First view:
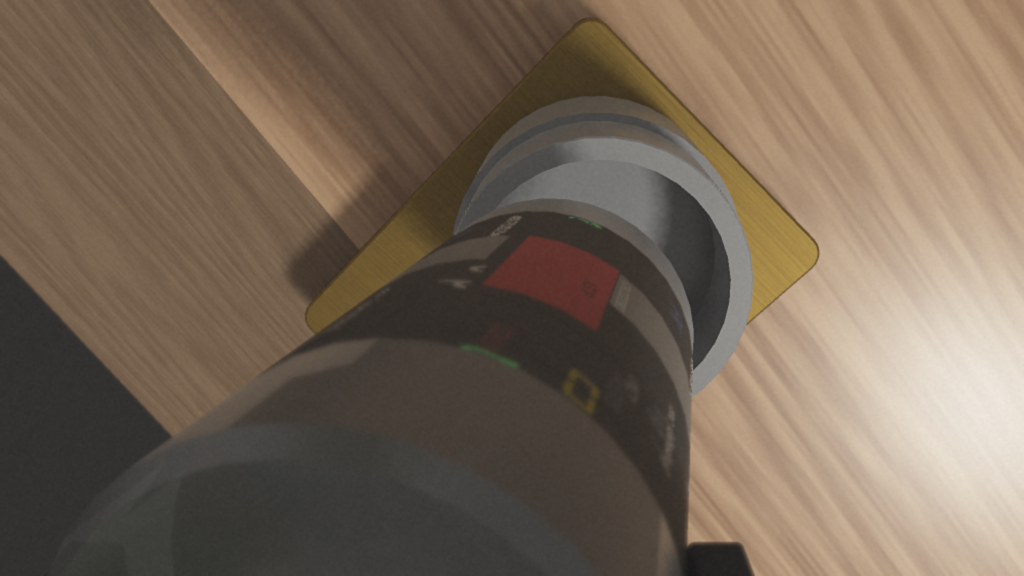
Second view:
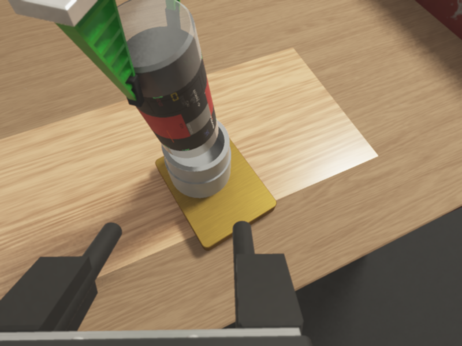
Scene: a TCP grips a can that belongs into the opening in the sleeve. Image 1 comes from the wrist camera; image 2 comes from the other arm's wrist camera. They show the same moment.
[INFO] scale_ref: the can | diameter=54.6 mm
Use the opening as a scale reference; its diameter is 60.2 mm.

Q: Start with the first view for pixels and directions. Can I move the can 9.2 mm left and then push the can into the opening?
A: No. That move goes the wrong way. Tilt the can's back end 7° right and 4° away from the camera, pivoting on its leading end. Move the can 9.2 mm right. Then slide it straight in.
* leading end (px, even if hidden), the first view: x=554, y=332
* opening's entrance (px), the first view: x=597, y=289
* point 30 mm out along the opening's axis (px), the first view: x=600, y=336
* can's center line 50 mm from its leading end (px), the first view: x=501, y=430
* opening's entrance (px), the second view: x=195, y=141
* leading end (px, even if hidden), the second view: x=189, y=131
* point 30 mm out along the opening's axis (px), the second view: x=192, y=123
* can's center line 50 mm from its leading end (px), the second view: x=175, y=100
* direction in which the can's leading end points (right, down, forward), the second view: [0.07, 0.34, 0.94]
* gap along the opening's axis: 29.2 mm
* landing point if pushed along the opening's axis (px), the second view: x=192, y=148
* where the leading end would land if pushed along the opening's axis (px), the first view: x=557, y=288
